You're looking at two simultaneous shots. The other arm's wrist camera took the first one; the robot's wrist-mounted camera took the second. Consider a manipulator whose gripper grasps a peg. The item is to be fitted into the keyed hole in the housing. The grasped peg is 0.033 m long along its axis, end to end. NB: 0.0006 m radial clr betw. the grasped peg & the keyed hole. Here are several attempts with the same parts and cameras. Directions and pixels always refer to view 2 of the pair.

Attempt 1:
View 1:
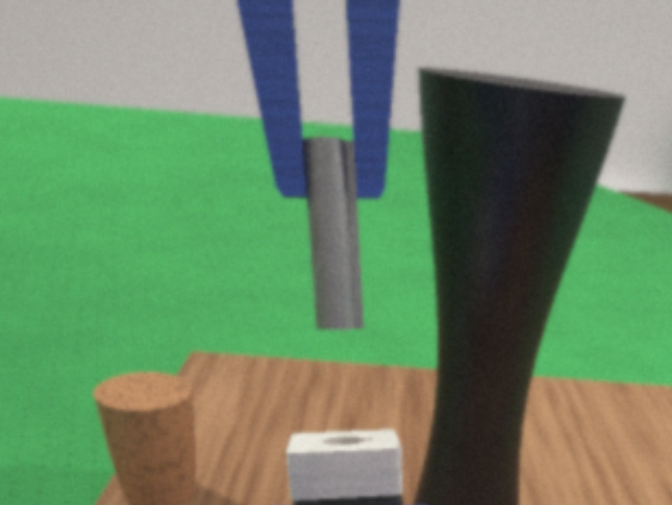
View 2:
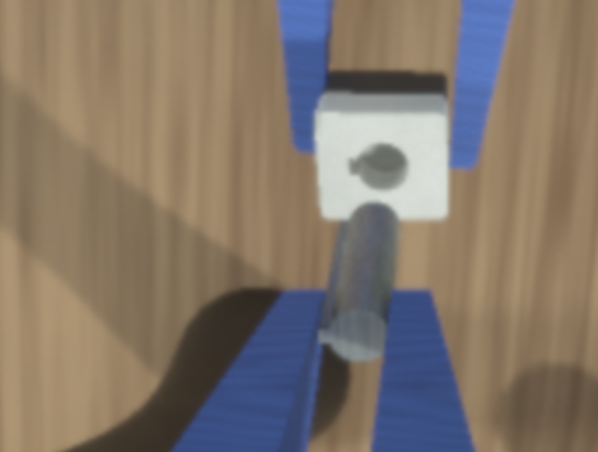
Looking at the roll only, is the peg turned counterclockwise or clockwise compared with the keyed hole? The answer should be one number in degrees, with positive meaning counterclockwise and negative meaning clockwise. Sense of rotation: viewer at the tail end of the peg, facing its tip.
0

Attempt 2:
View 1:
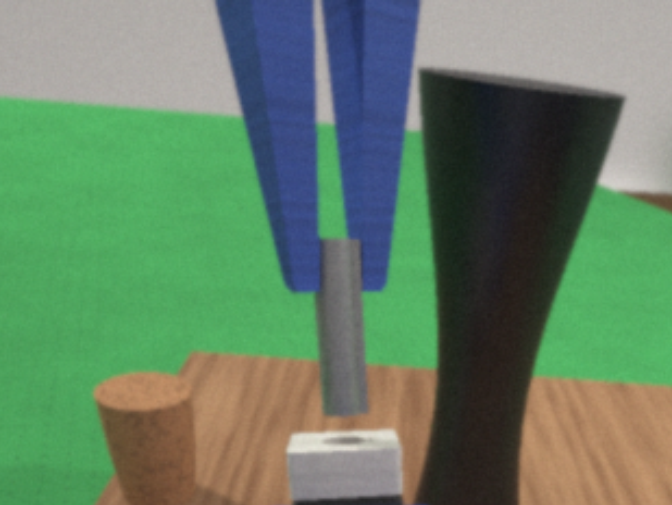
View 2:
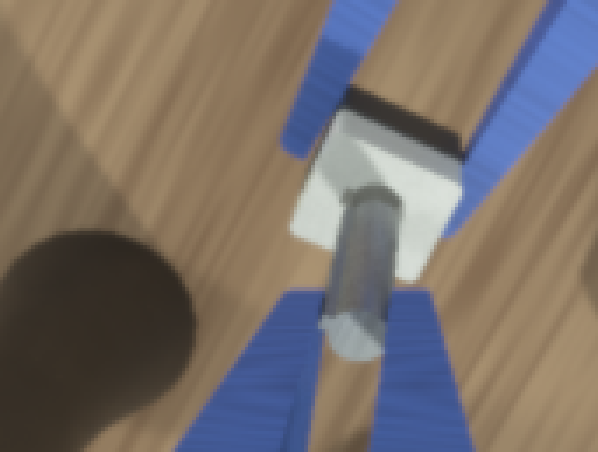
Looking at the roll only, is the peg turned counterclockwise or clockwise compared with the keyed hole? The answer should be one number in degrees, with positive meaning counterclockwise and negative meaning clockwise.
0
